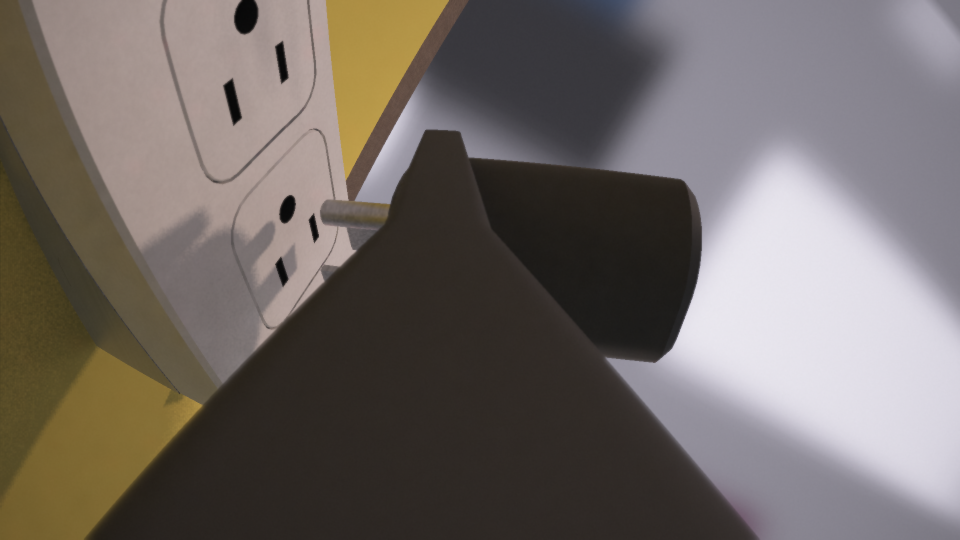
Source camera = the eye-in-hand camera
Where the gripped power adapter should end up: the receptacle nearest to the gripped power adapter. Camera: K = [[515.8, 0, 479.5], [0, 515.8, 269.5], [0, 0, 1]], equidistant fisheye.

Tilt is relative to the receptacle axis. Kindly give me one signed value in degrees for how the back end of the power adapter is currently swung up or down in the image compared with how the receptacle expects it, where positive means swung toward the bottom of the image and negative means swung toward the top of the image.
-10°

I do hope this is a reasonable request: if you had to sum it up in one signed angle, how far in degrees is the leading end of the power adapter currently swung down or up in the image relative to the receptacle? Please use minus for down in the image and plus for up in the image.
-10°

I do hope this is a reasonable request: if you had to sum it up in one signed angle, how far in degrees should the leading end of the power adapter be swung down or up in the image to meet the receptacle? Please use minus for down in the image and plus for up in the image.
+10°

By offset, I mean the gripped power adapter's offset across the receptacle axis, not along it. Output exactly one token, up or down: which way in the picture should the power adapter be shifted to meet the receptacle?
down

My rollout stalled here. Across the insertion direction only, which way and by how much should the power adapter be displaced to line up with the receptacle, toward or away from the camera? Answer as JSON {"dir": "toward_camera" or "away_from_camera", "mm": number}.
{"dir": "toward_camera", "mm": 1}

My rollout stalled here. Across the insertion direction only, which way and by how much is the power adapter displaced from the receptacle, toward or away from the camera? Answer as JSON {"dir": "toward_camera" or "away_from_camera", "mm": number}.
{"dir": "away_from_camera", "mm": 1}

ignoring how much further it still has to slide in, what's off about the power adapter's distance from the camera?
it's too far

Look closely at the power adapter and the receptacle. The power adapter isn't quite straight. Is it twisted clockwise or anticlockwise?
clockwise

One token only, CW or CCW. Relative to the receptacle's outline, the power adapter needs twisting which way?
CCW

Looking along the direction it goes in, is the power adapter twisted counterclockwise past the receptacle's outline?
No.
